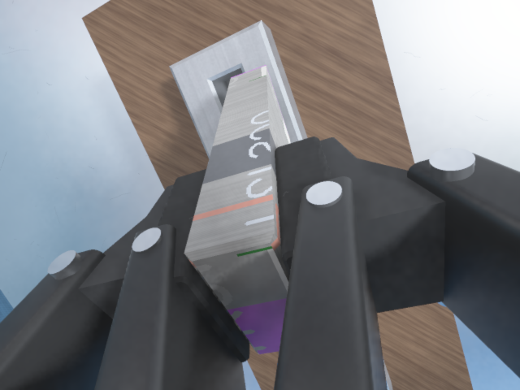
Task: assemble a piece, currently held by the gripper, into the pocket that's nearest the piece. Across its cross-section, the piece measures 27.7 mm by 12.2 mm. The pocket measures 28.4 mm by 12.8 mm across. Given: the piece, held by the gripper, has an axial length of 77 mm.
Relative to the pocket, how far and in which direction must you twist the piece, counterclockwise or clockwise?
Twist it 4° counterclockwise.
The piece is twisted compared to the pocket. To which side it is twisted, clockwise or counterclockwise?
Clockwise
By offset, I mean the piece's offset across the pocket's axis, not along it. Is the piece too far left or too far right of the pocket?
right
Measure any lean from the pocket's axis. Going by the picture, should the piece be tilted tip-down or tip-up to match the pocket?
tip-down
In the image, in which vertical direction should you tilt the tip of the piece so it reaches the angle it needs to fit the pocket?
Down
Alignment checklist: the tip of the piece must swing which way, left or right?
right
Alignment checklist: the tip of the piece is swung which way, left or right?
left
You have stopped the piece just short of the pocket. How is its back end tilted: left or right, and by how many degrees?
Right, 11°
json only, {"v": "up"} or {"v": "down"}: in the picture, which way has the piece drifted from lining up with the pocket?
{"v": "up"}
